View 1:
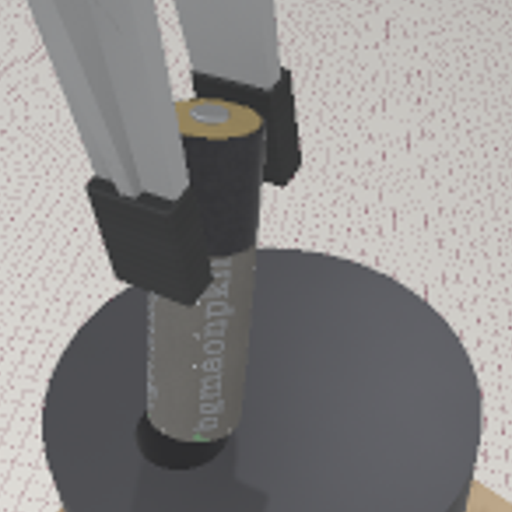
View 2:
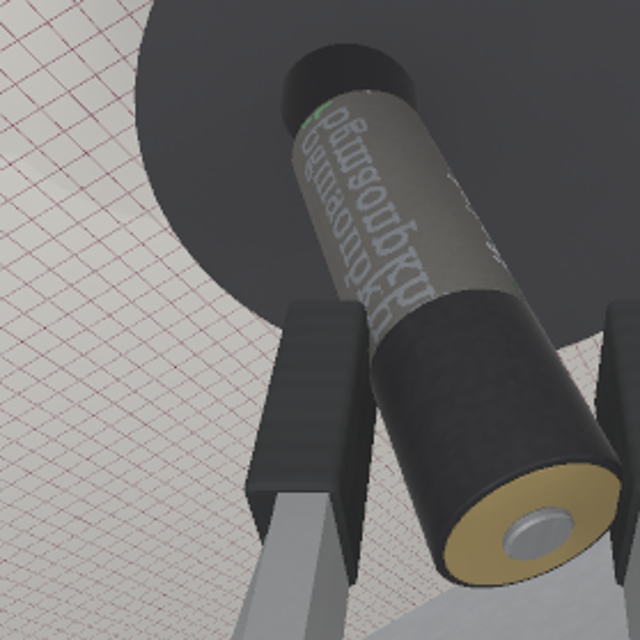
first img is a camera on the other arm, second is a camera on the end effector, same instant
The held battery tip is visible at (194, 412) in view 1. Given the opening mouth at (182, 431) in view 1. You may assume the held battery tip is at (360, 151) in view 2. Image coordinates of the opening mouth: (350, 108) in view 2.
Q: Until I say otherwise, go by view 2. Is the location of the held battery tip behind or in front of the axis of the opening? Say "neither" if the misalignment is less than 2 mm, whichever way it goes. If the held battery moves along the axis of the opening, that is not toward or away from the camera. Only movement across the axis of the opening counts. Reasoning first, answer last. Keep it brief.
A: View 2: tip at (360, 151), opening at (350, 108)
View 1: tip at (194, 412), opening at (182, 431)
Let g be the gap along the axis, d the offset away from view 2's camera, and s the offset to the right in view 2
s ≈ 1.7 mm
In view 2 it looks 6.3 mm out along the axis: 0.51 g + 0.86 d - 0.01 s = 6.3
In view 1 it looks 3.7 mm out along the axis: 0.63 g - 0.58 d + 0.52 s = 3.7
Solving: g = 7.3 mm, d = 3.0 mm
Answer: behind
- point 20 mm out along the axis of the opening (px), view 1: (172, 373)
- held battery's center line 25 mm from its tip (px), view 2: (406, 250)
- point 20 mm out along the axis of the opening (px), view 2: (347, 182)
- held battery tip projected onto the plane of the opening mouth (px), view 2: (360, 125)
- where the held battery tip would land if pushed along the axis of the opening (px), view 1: (197, 433)
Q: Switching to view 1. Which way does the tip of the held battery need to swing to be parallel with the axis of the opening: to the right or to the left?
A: right
